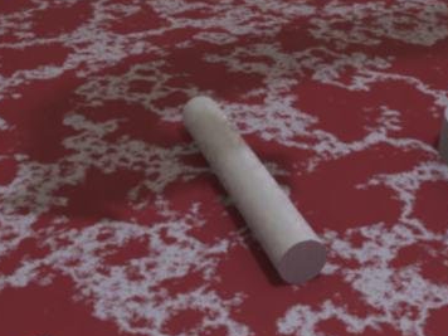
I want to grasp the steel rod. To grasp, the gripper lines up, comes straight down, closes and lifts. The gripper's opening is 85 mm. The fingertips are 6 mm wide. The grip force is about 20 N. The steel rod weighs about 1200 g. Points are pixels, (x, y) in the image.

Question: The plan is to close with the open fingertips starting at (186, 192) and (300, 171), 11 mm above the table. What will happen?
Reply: It's held firmly, and lifts cleanly.
